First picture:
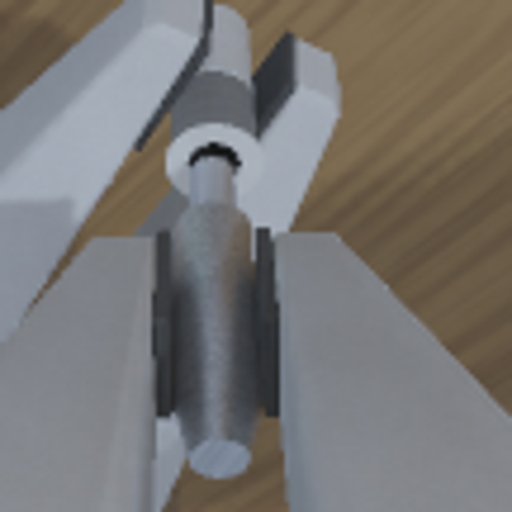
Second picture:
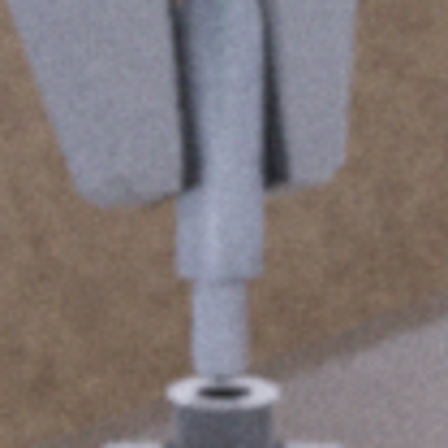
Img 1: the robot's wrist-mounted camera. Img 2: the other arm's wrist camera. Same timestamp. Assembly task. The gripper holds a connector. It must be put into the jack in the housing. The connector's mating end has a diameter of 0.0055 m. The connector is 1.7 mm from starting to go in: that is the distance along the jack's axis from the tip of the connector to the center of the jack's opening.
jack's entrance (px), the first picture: (214, 163)
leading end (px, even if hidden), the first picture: (211, 171)
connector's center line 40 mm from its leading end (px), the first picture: (218, 430)
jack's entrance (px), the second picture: (223, 392)
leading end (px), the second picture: (220, 377)
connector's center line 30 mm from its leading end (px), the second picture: (219, 86)
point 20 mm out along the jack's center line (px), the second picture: (223, 201)
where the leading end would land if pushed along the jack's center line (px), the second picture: (220, 392)
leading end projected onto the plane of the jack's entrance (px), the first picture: (211, 162)

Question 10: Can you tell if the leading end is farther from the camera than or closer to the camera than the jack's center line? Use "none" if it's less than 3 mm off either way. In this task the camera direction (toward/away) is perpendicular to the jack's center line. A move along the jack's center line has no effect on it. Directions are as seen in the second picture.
none

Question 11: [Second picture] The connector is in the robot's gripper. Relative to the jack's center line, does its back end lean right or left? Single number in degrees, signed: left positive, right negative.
0.2
